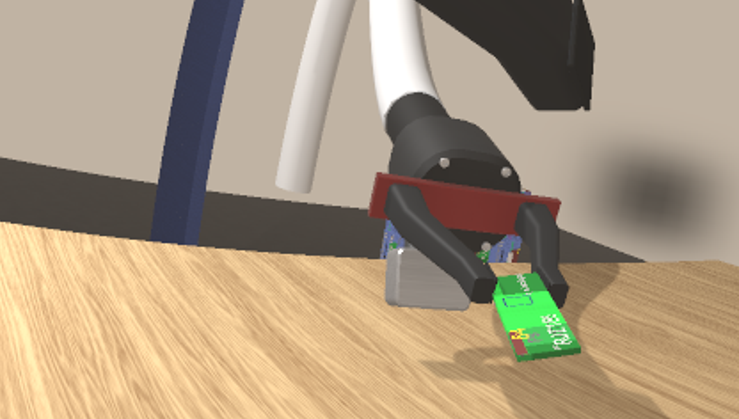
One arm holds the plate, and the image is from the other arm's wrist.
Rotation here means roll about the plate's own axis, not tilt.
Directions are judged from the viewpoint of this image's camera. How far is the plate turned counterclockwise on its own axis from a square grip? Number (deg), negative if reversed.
15

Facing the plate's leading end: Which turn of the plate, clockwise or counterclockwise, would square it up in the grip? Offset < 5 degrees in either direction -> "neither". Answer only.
clockwise

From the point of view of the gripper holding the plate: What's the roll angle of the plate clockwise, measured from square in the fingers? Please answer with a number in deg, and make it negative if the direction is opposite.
15

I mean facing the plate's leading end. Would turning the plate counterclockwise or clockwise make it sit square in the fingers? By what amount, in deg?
clockwise, 15 degrees
